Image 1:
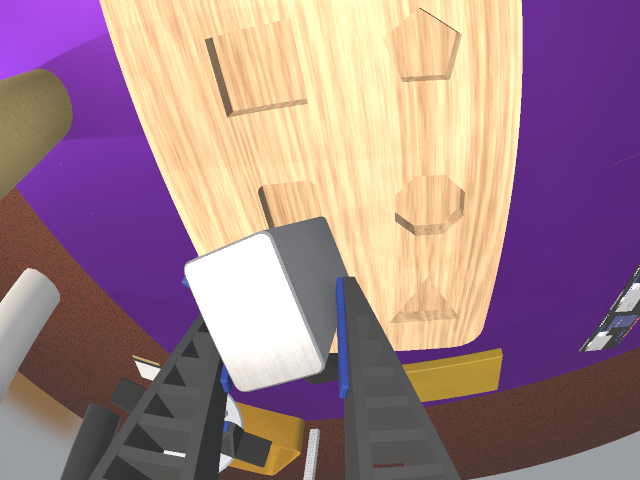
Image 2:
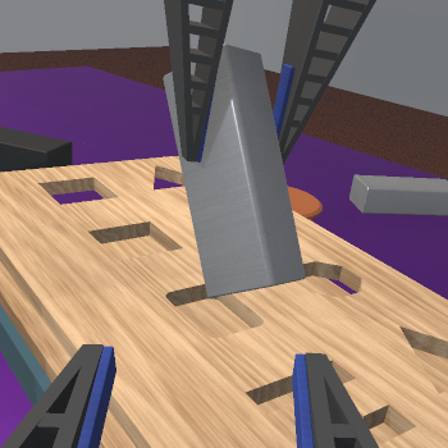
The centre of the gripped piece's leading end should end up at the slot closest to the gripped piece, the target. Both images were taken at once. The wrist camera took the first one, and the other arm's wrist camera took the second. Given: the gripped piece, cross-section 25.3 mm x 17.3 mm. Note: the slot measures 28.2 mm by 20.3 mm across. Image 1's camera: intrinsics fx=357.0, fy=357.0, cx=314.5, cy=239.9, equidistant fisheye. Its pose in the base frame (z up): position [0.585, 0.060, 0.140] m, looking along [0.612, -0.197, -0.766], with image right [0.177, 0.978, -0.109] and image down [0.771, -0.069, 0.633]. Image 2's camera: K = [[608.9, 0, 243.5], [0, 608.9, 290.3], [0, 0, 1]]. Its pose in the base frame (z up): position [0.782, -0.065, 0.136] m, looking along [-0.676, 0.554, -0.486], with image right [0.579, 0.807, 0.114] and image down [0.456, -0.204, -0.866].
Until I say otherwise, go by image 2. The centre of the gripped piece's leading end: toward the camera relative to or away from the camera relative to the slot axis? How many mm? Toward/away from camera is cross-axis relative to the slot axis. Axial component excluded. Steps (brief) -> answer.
Image 2: tip at [256, 288], slot at [213, 308]
Image 1: tip at [314, 258], slot at [293, 217]
Let g be the gap along the axis, d the offset away from image 2's camera, and s the offset to the right in image 2
s ≈ 11.8 mm
In image 2 it looks 6.9 mm out along the axis: 0.86 g + 0.52 d - 0.02 s = 6.9
In image 1 it looks 11.6 mm out along the axis: 0.6 g - 0.77 d + 0.19 s = 11.6
Solving: g = 10.6 mm, d = -3.9 mm
So: toward, 3.9 mm
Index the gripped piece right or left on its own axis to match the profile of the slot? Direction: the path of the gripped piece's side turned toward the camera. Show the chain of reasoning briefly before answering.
Across its tip, its midline runs from [225, 294] to [290, 282]
Matched to the slot, that would run from [233, 292] to [281, 284]
So it's rolled about 16° right
So: left
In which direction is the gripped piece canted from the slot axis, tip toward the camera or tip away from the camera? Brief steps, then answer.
If it were straight, the gripped piece would be seen about 61° from end-on
It's seen about 89° from end-on
Its back end leans 89 - 61 = 28° away from the camera, so its tip points toward the camera
So: toward
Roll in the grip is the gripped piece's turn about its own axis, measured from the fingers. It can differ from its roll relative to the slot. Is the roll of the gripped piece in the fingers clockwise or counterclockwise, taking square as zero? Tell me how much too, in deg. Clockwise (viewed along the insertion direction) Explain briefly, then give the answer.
Across its tip, its midline runs from [225, 294] to [290, 282]
Square in the fingers, that would run from [238, 291] to [276, 285]
So it's rolled about 25° counterclockwise
So: counterclockwise, 25 deg
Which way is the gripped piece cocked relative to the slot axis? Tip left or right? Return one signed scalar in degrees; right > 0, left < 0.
19
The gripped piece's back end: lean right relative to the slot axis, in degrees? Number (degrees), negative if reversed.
-19
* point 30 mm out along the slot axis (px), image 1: [277, 278]
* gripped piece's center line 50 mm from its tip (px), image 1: [276, 295]
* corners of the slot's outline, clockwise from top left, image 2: [161, 293], [216, 281], [268, 323], [211, 340]
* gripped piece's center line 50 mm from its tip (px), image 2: [222, 119]
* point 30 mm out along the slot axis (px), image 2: [223, 217]
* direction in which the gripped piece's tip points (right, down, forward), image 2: [0.20, 0.98, 0.02]
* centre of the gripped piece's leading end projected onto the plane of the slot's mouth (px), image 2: [252, 319]
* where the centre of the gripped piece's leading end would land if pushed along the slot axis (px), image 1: [318, 238]
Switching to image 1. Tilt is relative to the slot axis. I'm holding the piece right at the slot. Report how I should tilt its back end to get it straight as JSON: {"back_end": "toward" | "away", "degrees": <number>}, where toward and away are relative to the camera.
{"back_end": "away", "degrees": 32}
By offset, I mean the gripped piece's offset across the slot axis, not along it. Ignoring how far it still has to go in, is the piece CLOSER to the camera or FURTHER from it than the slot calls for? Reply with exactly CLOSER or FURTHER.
FURTHER
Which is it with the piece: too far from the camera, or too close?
Too far from the camera, 7.2 mm.
